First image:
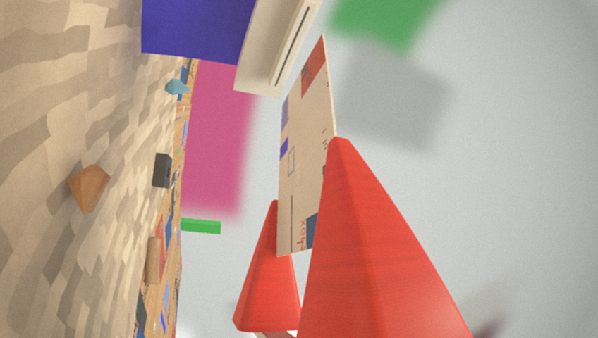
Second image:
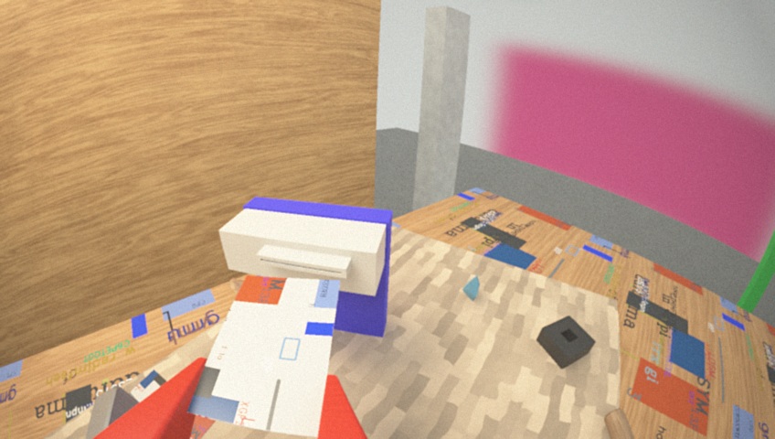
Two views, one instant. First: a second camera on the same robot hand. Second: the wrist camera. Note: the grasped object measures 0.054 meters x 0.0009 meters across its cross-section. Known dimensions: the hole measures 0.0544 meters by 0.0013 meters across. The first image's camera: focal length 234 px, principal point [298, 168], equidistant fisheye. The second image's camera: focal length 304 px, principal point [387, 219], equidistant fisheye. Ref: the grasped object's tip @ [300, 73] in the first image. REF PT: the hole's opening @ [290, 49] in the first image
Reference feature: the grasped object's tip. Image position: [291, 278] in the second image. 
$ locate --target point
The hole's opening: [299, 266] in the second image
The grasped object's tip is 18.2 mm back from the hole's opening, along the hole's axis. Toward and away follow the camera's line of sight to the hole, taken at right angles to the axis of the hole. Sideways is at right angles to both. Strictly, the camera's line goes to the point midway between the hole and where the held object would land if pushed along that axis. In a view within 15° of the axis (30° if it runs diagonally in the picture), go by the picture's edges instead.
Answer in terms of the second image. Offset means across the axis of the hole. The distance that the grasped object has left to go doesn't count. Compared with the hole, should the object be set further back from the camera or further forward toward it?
Further back
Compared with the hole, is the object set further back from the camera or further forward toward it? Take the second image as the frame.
Further forward
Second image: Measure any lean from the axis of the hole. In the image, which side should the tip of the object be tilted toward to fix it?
Right
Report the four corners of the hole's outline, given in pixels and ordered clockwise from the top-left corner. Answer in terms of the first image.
[306, 8], [309, 9], [276, 85], [274, 84]
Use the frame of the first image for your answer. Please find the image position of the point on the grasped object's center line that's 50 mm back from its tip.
[300, 158]
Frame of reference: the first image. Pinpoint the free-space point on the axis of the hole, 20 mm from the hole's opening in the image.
[293, 66]
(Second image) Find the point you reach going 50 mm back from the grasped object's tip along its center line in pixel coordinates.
[268, 352]
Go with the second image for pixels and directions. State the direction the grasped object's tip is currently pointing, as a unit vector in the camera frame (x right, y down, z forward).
[-0.02, -0.50, 0.87]
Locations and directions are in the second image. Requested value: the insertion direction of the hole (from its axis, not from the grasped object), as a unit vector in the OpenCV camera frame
[0.15, -0.44, 0.88]
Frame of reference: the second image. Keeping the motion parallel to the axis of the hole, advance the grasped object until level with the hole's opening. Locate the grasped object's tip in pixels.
[303, 260]
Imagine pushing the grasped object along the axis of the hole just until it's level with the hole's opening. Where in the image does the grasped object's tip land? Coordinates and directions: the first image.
[296, 57]
